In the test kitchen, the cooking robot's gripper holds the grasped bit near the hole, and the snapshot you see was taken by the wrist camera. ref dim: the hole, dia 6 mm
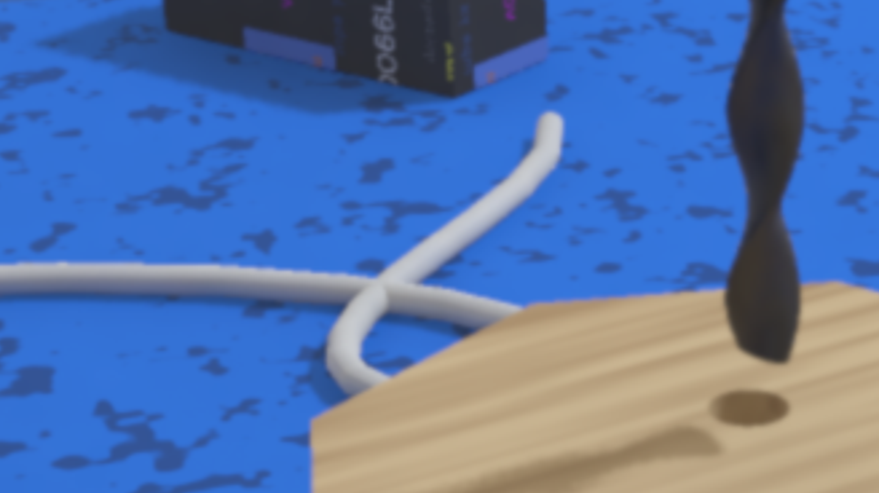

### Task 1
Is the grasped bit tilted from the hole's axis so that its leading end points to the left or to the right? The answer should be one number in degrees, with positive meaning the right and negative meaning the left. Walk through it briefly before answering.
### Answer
Leading end at (762, 351)
20 mm back along its center line: (765, 76)
If it were straight, that would be at (761, 80)
The difference has a component of 4.1 px to the right
At about 14.98 px/mm, that's 4.1 / 14.98 = 0.3 mm
Its upper end leans asin(0.3 / 20) = 1° that way, so its leading end points to the left
Answer: -1
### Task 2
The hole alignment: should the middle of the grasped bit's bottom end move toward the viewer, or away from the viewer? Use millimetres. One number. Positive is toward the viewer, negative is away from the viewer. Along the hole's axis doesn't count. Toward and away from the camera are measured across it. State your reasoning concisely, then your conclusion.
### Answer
Leading end at (762, 351), hole at (748, 407)
Gap along the axis ≈ 5.6 mm
Pushed straight in, it lands at (762, 422)
Its miss has a component of 14.7 px toward the viewer
Scale that way ≈ 6.3 px/mm
Offset = 14.7 / 6.3 = 2.3 mm
Answer: -2.3
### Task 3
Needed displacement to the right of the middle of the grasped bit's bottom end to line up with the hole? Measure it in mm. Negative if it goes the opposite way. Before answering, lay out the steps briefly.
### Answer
Leading end at (762, 351), hole at (748, 407)
Gap along the axis ≈ 5.6 mm
Pushed straight in, it lands at (762, 422)
Its miss has a component of 13.4 px to the right
Scale that way ≈ 13.94 px/mm
Offset = 13.4 / 13.94 = 1.0 mm
Answer: -1.0
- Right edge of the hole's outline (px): (790, 407)
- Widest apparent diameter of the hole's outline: 83 px
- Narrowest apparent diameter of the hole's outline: 37 px
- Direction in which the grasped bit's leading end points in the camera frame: [-0.01, 0.92, 0.40]
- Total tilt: 3°
